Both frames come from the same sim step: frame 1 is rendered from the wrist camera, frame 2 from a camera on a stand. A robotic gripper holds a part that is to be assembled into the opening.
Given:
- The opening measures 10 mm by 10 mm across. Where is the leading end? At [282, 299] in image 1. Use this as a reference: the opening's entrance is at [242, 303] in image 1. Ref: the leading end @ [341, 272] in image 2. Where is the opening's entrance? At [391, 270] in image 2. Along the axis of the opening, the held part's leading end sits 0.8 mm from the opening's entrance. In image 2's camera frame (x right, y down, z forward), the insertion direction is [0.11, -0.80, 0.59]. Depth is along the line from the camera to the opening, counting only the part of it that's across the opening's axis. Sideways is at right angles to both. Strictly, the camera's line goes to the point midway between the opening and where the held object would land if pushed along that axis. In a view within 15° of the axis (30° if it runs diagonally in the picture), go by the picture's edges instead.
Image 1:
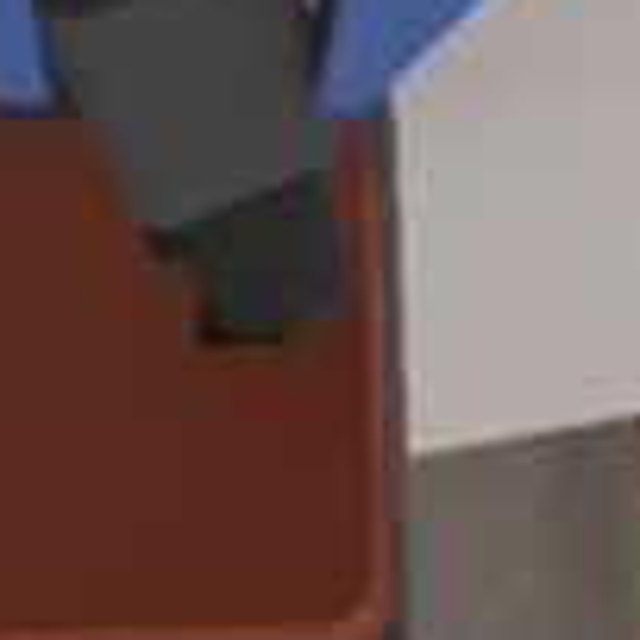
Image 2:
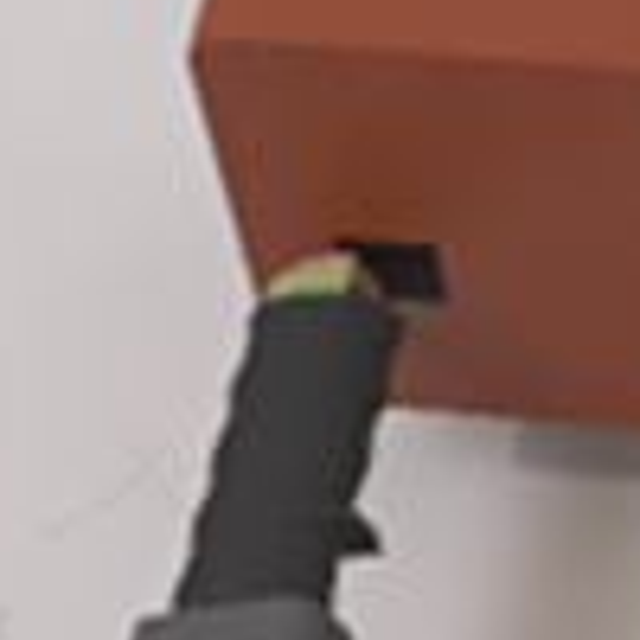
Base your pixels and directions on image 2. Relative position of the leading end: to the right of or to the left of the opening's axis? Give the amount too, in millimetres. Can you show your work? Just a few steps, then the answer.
Leading end at [341, 272], opening at [391, 270]
Gap along the axis ≈ 0.8 mm
Pushed straight in, it lands at [342, 266]
Its miss has a component of 47.9 px to the left
Scale that way ≈ 10.21 px/mm
Offset = 47.9 / 10.21 = 4.7 mm
Final answer: 4.7 mm left
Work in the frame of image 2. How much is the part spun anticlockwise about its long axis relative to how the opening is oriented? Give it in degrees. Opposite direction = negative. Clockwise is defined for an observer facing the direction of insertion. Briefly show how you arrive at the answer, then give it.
Across its leading end, its midline runs from [318, 276] to [364, 269]
Matched to the opening, that would run from [314, 270] to [368, 275]
So it's rolled about 22° anticlockwise
Final answer: 22
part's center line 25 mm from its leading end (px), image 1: [252, 218]
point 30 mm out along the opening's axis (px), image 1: [195, 204]
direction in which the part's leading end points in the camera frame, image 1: [0.12, 0.34, 0.93]
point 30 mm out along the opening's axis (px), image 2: [328, 528]
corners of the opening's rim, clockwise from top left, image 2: [333, 238], [433, 246], [448, 303], [349, 295]
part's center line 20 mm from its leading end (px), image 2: [295, 442]
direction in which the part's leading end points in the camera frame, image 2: [0.12, -0.79, 0.59]
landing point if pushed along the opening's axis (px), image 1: [283, 302]
